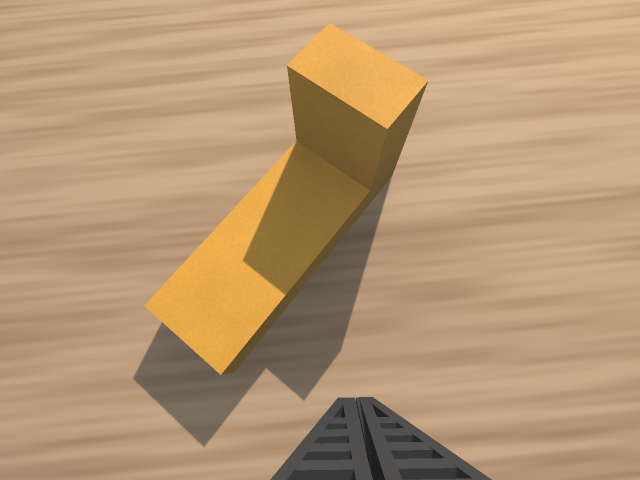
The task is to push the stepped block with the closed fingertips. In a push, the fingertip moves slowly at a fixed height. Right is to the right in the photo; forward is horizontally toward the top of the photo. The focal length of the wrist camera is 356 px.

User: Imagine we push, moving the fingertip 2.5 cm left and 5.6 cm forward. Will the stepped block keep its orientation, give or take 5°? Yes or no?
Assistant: No

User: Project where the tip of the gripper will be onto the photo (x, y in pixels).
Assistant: (283, 240)
